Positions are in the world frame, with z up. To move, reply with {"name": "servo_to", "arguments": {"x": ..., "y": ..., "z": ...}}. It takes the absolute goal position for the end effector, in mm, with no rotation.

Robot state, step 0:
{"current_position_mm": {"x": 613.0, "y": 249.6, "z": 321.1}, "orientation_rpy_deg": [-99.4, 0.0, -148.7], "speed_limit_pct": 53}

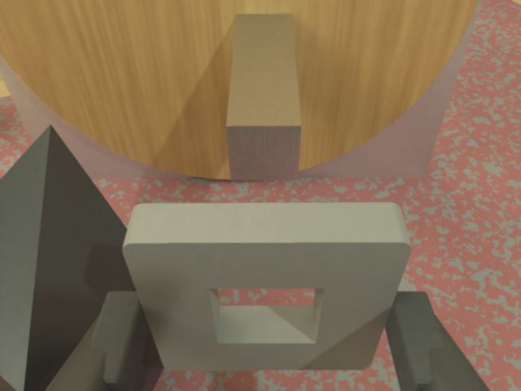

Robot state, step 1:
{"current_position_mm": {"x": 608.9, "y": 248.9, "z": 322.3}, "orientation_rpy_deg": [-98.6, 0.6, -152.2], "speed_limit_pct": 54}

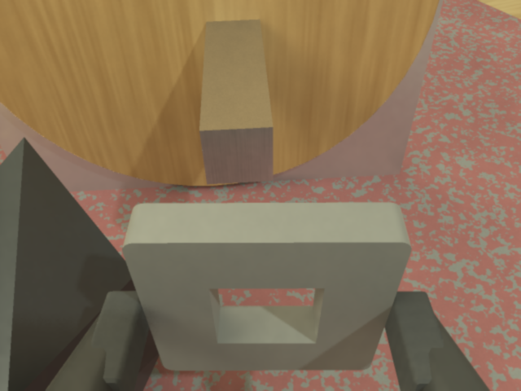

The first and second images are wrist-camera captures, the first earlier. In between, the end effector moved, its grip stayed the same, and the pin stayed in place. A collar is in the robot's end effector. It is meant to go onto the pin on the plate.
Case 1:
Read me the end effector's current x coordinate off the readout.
608.9 mm
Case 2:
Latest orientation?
[-98.6, 0.6, -152.2]
